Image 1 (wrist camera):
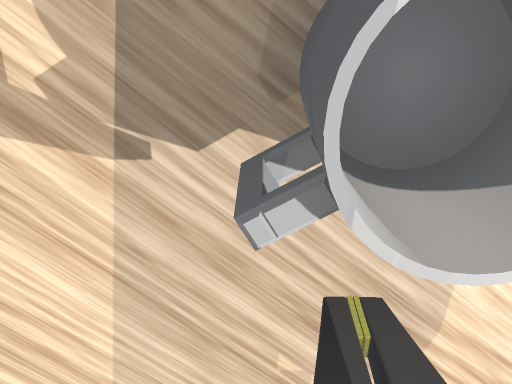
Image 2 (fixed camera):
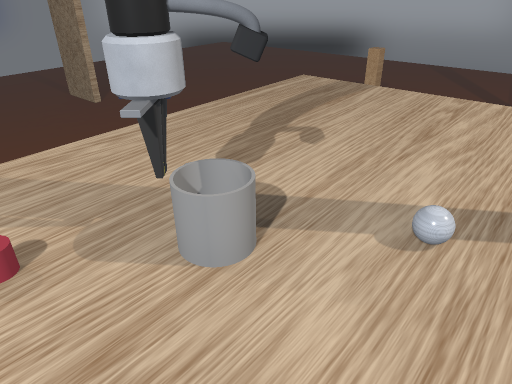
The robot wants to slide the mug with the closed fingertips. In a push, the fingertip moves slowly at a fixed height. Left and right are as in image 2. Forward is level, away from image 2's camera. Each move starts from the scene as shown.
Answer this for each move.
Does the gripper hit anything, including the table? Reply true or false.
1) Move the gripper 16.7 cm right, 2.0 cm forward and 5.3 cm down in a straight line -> true
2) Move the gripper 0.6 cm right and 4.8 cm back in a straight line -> false
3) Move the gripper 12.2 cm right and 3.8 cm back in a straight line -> true
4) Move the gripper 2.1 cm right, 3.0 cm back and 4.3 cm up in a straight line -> false
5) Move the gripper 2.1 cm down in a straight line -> false
